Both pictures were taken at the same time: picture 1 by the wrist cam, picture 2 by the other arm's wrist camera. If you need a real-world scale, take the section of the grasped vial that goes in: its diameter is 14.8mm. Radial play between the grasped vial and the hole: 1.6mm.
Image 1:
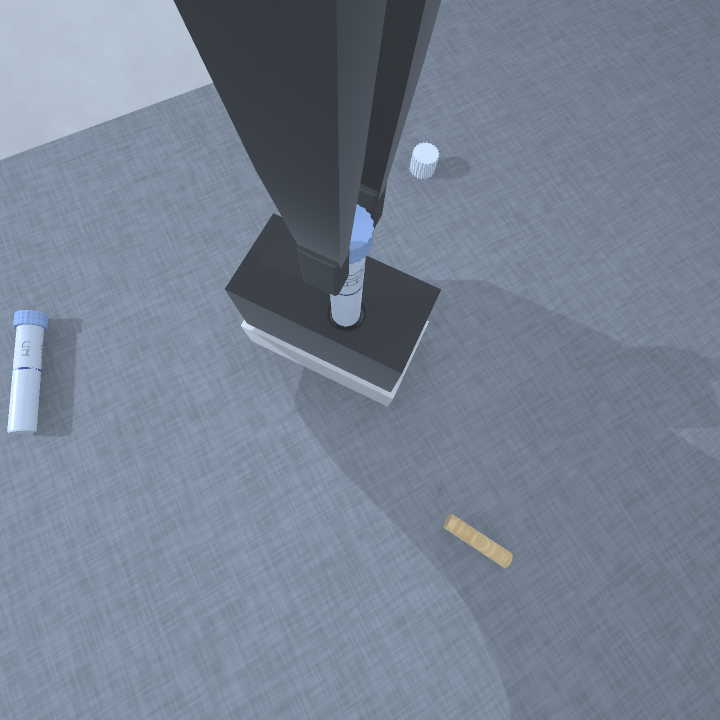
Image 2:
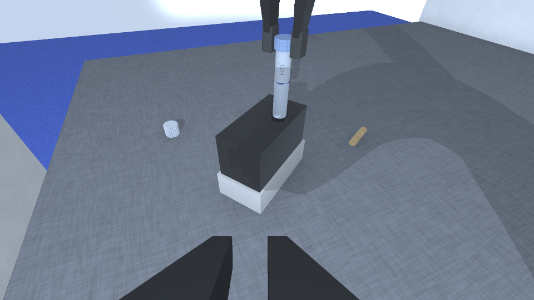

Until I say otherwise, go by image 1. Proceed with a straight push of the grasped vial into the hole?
Yes. It's lined up and straight, so slide it straight in.
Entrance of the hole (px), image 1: (346, 313)
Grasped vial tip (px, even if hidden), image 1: (345, 313)
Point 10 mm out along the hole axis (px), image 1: (346, 306)
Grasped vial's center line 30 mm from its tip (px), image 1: (346, 290)
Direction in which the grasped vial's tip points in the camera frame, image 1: [-0.05, 0.27, 0.96]
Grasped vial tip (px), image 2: (279, 115)
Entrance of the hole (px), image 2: (278, 116)
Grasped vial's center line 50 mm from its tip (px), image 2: (282, 71)
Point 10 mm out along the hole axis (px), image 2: (278, 108)
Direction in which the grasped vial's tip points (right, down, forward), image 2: [-0.02, 0.75, 0.66]
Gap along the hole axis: 2.0 mm
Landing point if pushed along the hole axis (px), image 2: (279, 117)
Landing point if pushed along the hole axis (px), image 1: (345, 315)
